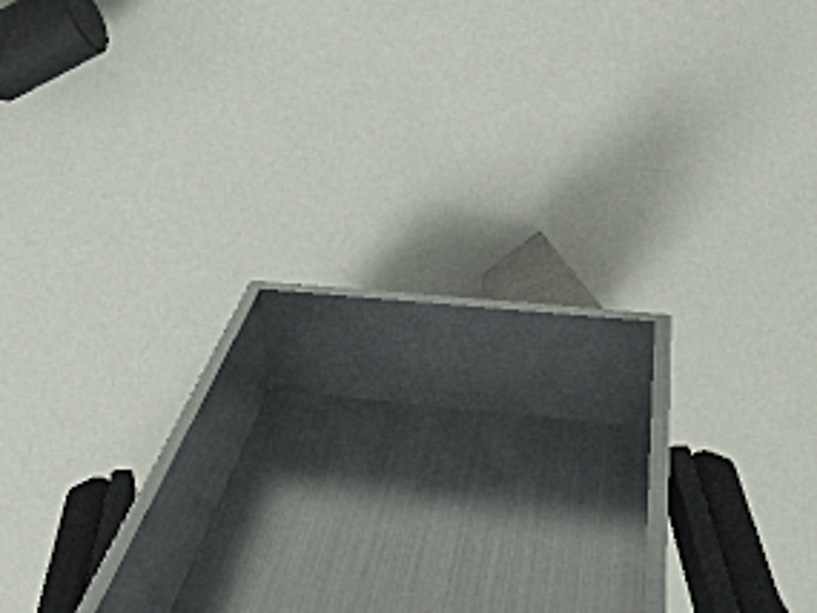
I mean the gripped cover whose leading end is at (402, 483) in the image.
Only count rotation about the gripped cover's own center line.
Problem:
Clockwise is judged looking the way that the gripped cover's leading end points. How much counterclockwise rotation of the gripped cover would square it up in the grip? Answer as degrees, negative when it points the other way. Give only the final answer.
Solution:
-13
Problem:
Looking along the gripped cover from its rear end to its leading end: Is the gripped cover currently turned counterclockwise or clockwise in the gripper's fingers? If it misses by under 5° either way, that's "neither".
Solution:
Counterclockwise
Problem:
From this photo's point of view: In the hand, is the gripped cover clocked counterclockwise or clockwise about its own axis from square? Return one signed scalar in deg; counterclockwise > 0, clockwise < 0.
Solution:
-13
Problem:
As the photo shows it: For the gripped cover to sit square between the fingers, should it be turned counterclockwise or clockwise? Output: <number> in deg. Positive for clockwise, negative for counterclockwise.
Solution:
-13
